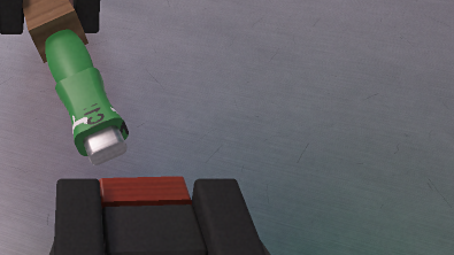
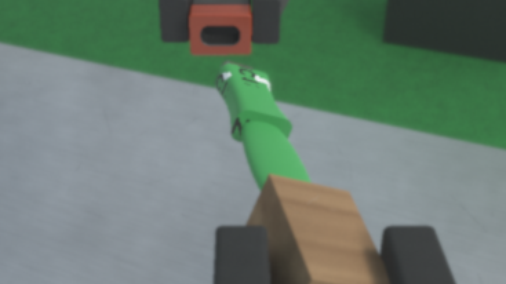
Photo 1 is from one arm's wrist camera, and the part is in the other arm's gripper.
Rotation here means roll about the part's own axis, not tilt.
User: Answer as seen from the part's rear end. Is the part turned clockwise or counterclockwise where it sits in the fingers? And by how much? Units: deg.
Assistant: 21° clockwise
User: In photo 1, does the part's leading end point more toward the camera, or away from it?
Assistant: toward
